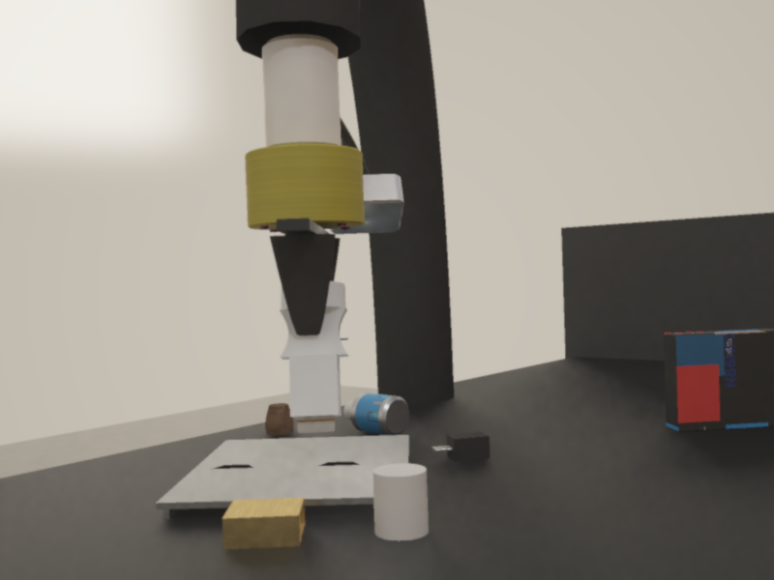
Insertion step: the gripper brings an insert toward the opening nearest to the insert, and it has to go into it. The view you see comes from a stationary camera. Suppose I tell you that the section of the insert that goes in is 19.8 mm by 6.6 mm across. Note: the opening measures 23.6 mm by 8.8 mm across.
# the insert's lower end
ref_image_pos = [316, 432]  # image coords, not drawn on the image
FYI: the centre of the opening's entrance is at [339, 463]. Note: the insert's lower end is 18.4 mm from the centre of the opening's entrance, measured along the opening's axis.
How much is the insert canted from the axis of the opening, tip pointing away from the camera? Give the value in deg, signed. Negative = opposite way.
-12.3
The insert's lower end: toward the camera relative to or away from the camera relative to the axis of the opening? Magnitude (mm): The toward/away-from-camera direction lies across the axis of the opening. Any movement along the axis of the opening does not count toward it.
Can't tell exactly from this view: somewhere between 12 mm toward and 1 mm toward. A closer look or another angle would help.
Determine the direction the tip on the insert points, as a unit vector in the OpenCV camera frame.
[0.04, 0.98, -0.20]
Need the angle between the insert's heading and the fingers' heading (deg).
12.3°
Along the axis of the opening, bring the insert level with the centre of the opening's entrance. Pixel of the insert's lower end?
[318, 466]
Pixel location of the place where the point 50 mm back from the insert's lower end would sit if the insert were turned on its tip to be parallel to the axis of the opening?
[313, 339]
